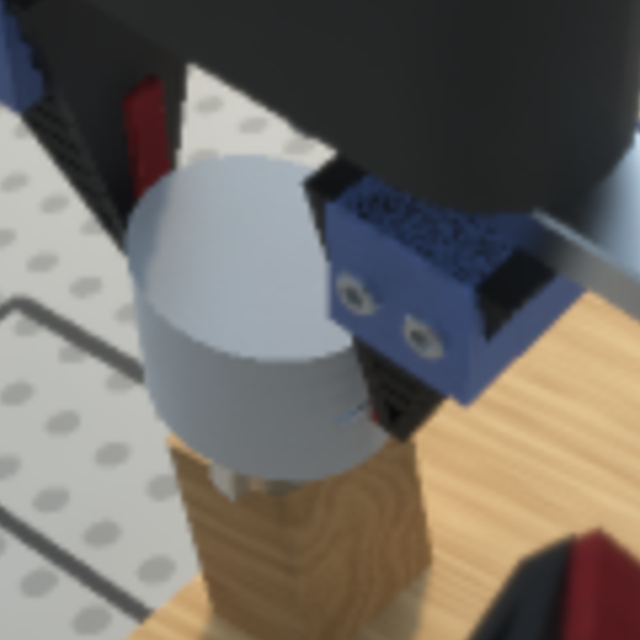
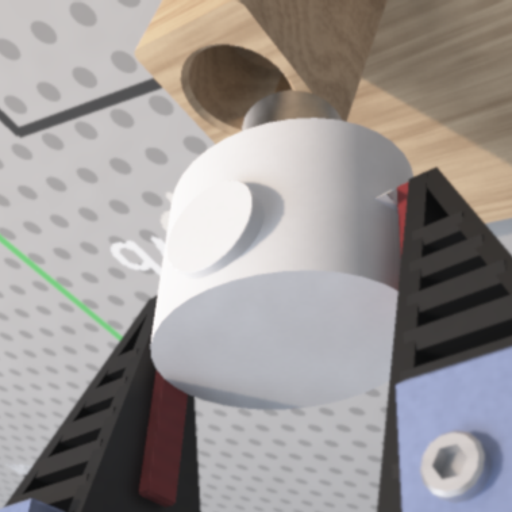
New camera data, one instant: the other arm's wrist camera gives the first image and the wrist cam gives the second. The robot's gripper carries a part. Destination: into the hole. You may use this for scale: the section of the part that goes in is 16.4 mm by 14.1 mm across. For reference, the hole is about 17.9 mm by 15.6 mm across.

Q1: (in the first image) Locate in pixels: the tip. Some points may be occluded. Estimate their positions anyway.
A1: (276, 448)
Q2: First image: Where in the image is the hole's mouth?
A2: (286, 413)
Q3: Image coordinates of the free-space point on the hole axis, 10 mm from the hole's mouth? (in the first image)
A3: (273, 352)
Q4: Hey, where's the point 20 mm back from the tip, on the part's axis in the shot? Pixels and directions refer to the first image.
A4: (268, 347)
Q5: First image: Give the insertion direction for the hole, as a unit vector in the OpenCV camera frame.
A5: [0.03, 0.66, 0.75]
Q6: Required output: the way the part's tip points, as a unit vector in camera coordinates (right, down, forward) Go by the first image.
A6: [-0.11, 0.49, 0.87]
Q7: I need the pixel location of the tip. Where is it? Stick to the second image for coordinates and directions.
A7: (293, 128)
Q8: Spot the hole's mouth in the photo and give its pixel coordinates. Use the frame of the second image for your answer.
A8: (239, 94)
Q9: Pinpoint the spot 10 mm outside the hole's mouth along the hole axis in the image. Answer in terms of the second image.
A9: (216, 146)
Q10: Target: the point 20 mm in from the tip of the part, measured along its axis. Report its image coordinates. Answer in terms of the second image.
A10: (288, 238)
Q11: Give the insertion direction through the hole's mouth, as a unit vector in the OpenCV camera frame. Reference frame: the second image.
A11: [0.29, -0.83, 0.48]
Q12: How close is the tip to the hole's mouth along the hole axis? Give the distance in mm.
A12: 1.9 mm
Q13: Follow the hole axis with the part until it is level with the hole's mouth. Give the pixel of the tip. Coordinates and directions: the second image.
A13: (296, 119)
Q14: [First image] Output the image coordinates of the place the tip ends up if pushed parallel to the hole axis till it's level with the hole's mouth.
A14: (278, 459)
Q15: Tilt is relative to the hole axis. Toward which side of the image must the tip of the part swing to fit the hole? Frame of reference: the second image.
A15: Right
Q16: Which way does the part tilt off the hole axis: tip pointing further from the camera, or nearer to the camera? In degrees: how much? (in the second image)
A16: further, 8.4°
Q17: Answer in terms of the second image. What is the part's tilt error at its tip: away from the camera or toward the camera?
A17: The tip is off by 8.4° away from the camera.
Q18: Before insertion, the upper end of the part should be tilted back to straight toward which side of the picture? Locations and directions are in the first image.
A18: Left
